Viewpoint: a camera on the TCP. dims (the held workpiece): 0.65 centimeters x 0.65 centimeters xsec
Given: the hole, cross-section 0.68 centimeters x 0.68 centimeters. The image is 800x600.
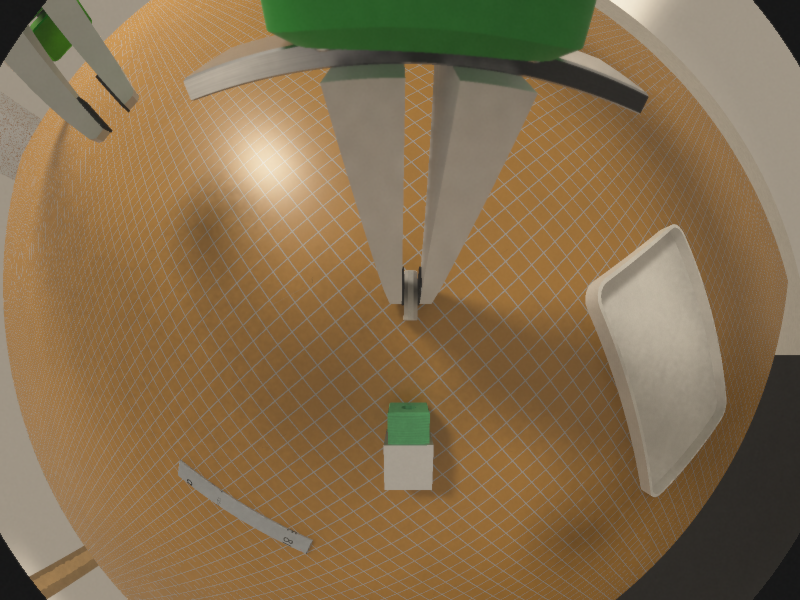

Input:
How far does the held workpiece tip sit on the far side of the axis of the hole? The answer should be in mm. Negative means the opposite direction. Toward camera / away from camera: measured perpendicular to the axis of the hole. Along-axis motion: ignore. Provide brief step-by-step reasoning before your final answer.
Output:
Tip at (410, 320), hole at (408, 407)
Gap along the axis ≈ 41.2 mm
Pushed straight in, it lands at (410, 404)
Its miss has a component of 2.8 px away from the camera
Scale that way ≈ 0.54 px/mm
Offset = 2.8 / 0.54 = 5.2 mm
So: 5.2
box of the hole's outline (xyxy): [401, 405, 415, 409]
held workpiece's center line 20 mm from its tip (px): (410, 279)
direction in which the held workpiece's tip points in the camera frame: [0.00, 0.99, -0.11]
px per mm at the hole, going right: 2.1
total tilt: 1°
